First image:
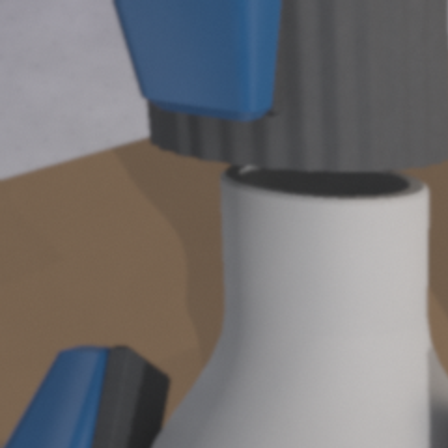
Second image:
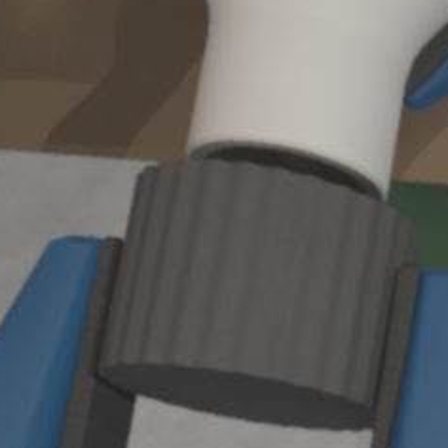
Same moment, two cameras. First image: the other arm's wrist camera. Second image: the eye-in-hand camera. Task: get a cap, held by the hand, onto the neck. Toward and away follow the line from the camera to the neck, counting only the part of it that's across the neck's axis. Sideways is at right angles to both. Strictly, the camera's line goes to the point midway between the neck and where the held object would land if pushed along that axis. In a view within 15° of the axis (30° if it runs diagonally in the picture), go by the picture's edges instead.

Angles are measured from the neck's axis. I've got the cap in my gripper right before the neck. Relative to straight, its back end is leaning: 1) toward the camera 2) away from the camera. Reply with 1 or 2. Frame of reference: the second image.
2
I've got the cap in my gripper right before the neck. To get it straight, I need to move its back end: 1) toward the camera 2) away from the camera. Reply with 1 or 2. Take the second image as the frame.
1
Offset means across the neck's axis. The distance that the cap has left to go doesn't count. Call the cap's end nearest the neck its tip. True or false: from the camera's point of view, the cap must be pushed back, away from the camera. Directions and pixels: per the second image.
False
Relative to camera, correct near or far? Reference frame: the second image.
Near
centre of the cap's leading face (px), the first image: [305, 147]
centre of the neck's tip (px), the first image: [326, 178]
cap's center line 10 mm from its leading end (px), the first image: [299, 20]
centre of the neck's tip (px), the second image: [287, 180]
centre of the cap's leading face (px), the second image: [283, 212]
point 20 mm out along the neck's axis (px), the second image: [247, 407]
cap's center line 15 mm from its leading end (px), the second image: [252, 381]
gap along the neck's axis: 2.2 mm
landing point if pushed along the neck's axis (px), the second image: [287, 188]
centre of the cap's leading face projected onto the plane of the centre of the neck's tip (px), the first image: [305, 173]
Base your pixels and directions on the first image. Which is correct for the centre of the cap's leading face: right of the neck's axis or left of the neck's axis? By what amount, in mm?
left, 1.6 mm
